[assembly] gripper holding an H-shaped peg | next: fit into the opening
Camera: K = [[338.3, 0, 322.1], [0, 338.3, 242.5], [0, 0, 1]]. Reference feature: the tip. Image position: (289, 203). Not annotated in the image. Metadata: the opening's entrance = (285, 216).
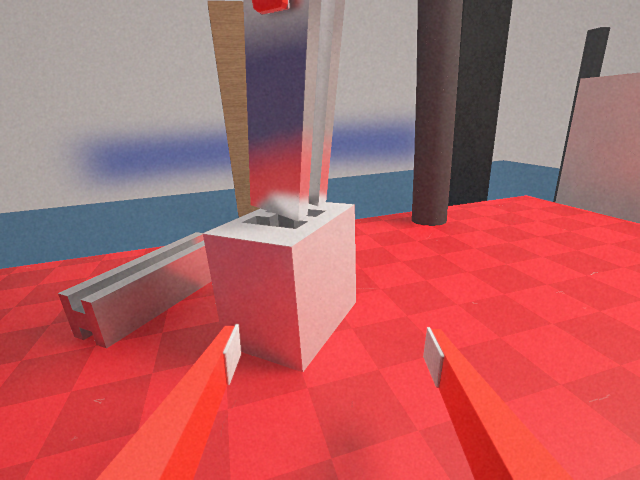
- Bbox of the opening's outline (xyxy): [245, 206, 323, 228]
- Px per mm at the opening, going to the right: 1.5
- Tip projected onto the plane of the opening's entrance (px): (290, 213)

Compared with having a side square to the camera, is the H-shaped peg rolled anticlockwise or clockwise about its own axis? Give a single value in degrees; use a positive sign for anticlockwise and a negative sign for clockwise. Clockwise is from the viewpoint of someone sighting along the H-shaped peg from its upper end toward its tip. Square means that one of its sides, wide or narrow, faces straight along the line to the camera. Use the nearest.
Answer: -32

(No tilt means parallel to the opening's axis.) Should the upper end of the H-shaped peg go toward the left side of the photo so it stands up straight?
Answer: Yes

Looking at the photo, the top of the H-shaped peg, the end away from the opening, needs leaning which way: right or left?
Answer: left

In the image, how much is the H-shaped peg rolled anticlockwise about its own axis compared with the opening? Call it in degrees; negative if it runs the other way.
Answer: -1

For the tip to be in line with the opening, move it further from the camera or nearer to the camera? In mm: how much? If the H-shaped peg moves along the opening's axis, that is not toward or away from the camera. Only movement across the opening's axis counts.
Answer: Can't tell exactly from this view: somewhere between 7.0 mm nearer and 3.0 mm further. A closer look or another angle would help.

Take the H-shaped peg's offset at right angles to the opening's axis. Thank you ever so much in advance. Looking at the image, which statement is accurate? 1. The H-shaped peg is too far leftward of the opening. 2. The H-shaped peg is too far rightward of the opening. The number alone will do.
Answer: 2

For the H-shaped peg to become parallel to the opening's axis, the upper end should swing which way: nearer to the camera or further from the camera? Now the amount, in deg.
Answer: Further, 12 deg
